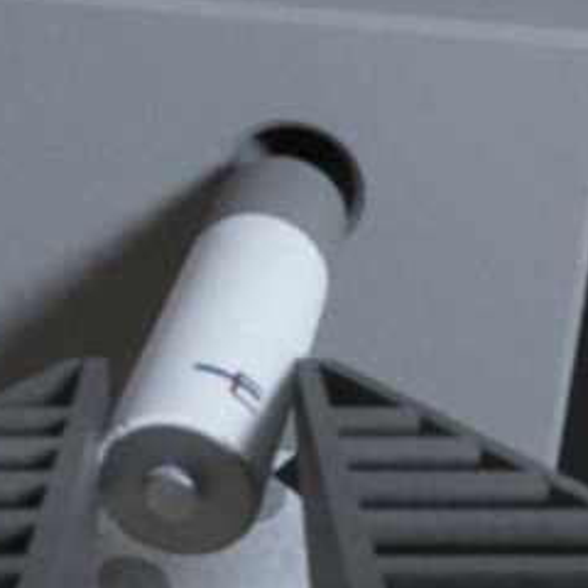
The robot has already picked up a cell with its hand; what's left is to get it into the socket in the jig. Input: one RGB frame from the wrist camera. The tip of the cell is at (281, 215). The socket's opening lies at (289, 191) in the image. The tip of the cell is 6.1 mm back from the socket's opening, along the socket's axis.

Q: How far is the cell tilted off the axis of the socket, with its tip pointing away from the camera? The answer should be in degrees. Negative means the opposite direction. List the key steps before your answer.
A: If it were straight, the cell would be seen about 29° from end-on
It's seen about 29° from end-on
Its tail end leans 29 - 29 = 0°
So: 0
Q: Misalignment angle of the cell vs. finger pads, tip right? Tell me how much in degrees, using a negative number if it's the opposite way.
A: 13
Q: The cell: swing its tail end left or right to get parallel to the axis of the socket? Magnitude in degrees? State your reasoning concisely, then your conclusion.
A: Tip at (281, 215)
50 mm back along its center line: (174, 489)
If it were straight, that would be at (176, 489)
The difference has a component of 1.3 px left
At about 12.23 px/mm, that's 1.3 / 12.23 = 0.1 mm
Its tail end leans asin(0.1 / 50) = 0° that way
So: 0°
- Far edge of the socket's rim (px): (268, 244)
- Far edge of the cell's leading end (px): (261, 268)
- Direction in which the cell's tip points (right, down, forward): [0.22, -0.52, 0.83]
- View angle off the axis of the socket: 28°
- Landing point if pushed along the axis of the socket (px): (290, 190)
